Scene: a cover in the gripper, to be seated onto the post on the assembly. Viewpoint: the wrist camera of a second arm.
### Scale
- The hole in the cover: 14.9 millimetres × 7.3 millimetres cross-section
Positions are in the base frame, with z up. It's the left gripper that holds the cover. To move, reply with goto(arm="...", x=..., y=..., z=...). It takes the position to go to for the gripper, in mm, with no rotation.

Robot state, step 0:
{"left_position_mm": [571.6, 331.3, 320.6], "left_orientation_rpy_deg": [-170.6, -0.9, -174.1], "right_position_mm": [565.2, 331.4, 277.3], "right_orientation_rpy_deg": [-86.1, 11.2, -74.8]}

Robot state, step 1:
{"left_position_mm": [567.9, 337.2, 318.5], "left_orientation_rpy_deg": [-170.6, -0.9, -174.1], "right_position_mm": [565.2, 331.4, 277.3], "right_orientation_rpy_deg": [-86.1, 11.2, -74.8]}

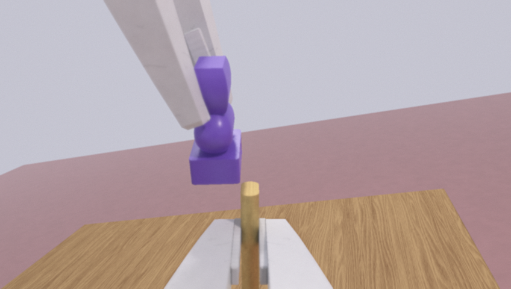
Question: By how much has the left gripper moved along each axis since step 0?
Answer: [-3.7, 5.9, -2.1]

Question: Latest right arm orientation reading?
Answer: [-86.1, 11.2, -74.8]

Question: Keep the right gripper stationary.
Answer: goto(arm="right", x=565.2, y=331.4, z=277.3)
